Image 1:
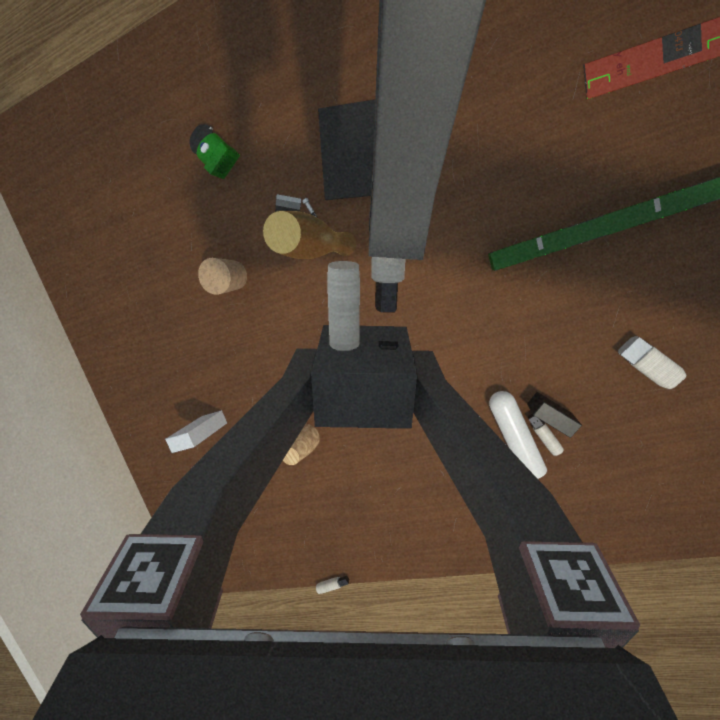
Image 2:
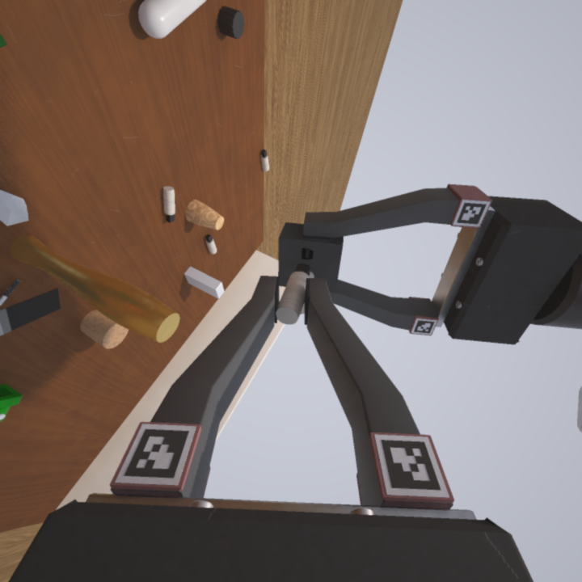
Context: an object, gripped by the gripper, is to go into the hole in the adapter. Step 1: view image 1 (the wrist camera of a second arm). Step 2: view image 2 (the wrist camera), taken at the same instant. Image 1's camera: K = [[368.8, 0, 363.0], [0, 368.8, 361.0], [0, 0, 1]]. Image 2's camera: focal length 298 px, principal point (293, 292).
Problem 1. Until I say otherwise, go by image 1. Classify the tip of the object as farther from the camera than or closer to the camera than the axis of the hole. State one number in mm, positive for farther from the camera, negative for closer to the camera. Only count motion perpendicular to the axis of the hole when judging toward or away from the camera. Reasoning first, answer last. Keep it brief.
Image 1: leading end at (386, 309), hole at (388, 345)
Image 2: leading end at (304, 269), hole at (307, 254)
Let g be the gap along the axis, d the offset away from image 1's camera, and s the offset to the right in image 1
s ≈ -1.6 mm
In image 1 it looks 13.9 mm out along the axis: 0.89 g + 0.46 d = 13.9
In image 2 it looks 0.3 mm across the axis (right is positive): -1.0 d - 0.08 s = 0.3
Solving: g = 15.7 mm, d = -0.2 mm
Final answer: -0.2

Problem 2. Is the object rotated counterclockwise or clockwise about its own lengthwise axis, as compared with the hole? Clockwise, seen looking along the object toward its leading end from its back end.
Counterclockwise

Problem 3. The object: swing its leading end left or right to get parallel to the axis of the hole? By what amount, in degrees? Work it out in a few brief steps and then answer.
Leading end at (386, 309)
10 mm back along its center line: (387, 284)
If it were straight, that would be at (387, 284)
The difference has a component of 0.2 px left
At about 2.65 px/mm, that's 0.2 / 2.65 = 0.1 mm
Its back end leans asin(0.1 / 10) = 1° that way, so its leading end points right
Final answer: Left, 1°

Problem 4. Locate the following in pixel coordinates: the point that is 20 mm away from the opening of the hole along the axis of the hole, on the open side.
(390, 299)

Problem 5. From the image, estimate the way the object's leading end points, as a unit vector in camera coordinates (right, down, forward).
[-0.01, 0.90, 0.44]

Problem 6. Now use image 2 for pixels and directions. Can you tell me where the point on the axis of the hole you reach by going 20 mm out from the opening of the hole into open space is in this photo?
(303, 270)

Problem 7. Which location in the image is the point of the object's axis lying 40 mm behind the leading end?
(289, 310)

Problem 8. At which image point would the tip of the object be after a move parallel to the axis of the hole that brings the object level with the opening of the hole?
(307, 256)

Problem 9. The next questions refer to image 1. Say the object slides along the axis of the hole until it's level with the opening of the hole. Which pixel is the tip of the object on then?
(384, 345)

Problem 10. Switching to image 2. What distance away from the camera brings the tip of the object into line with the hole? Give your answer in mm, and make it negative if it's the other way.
-1.6
